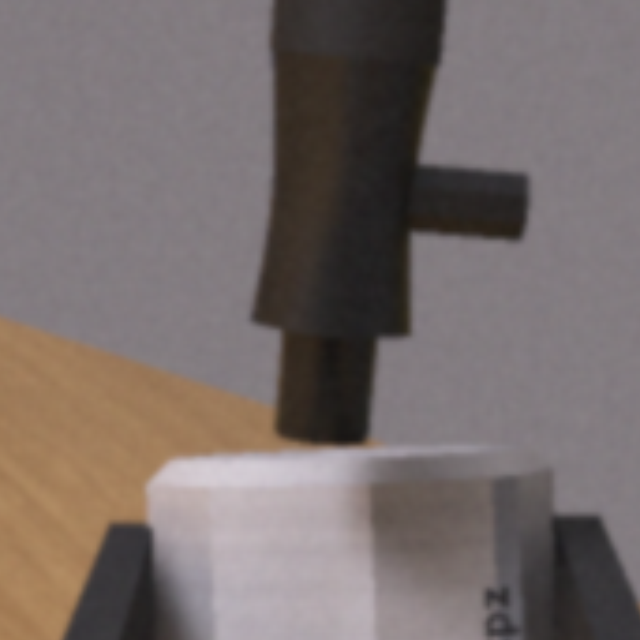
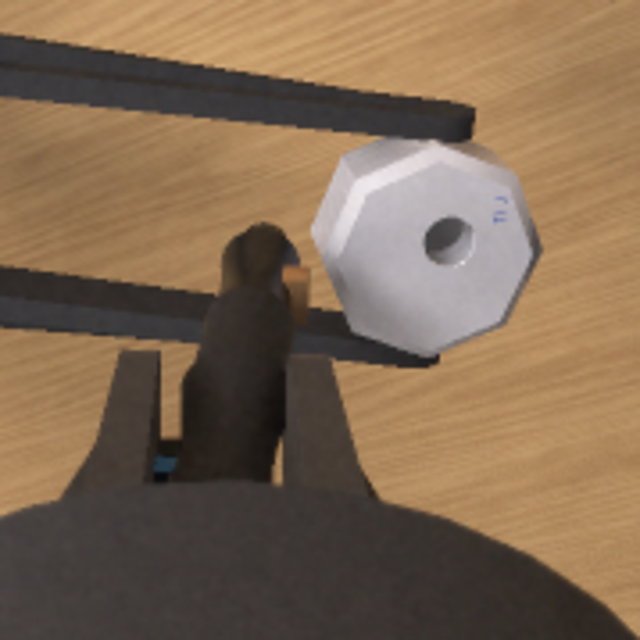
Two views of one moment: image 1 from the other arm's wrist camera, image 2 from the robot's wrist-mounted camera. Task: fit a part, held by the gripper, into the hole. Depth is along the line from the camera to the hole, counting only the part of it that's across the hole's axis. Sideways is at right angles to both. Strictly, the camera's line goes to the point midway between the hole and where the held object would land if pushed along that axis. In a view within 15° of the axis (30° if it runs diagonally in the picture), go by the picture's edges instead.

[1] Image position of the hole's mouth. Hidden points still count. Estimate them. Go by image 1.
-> (318, 453)

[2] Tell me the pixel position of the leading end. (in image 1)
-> (321, 437)

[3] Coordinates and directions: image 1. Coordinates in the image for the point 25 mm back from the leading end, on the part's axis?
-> (355, 57)

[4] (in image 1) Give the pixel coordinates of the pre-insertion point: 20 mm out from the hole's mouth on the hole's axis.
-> (309, 199)

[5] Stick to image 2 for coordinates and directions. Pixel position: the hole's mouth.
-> (449, 242)

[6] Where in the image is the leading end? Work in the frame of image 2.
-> (264, 242)

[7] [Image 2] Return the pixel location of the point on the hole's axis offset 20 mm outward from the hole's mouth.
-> (482, 290)

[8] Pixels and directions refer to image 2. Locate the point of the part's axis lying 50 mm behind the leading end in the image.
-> (229, 436)

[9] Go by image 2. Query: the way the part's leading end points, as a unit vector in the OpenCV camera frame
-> [0.11, -0.53, 0.84]

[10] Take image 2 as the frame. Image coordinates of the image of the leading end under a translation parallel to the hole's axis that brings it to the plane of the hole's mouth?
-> (263, 239)

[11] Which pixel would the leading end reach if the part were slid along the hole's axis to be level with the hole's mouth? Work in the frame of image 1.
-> (321, 463)

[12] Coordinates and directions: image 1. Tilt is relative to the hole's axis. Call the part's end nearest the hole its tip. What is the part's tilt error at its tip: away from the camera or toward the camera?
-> The tip is off by 8.7° away from the camera.

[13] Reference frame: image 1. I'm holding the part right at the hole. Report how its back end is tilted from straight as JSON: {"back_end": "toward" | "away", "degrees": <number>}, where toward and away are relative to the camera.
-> {"back_end": "toward", "degrees": 8.7}

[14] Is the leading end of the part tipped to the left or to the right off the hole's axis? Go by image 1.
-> left

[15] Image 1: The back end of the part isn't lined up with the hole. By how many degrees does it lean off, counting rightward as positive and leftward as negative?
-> +7.1°

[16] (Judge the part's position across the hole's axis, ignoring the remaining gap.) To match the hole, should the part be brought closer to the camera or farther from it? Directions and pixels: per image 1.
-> Farther

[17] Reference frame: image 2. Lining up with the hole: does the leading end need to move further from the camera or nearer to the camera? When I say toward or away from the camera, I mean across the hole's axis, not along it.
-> further
